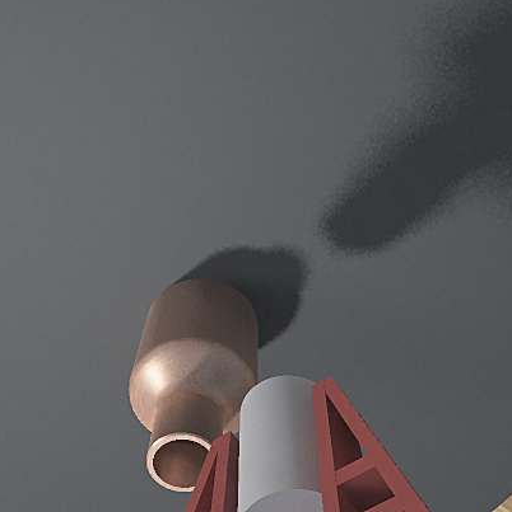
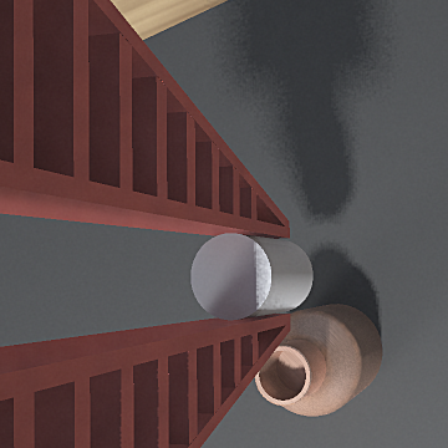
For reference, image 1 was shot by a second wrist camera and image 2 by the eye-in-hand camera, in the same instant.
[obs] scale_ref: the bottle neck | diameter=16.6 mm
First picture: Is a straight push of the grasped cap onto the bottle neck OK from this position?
No. Shift the grasped cap 21.8 mm left and 16.2 mm farther from the camera. Then guide it straight on.
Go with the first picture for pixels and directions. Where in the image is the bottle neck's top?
(183, 463)
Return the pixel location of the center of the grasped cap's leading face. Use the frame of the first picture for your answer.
(286, 413)
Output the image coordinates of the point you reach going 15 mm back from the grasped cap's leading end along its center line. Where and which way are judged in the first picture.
(291, 471)
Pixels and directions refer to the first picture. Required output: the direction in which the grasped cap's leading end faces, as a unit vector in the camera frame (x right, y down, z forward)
[0.00, -0.30, 0.96]
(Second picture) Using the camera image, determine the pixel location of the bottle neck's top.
(282, 375)
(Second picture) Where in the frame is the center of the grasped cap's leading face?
(278, 275)
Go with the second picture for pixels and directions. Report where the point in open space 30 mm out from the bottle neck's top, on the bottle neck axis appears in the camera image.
(231, 398)
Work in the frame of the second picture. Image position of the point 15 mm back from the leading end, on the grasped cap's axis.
(255, 276)
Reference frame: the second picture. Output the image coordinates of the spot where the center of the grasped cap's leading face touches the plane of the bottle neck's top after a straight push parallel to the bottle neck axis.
(280, 275)
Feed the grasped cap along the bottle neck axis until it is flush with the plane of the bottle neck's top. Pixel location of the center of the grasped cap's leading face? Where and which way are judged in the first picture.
(286, 408)
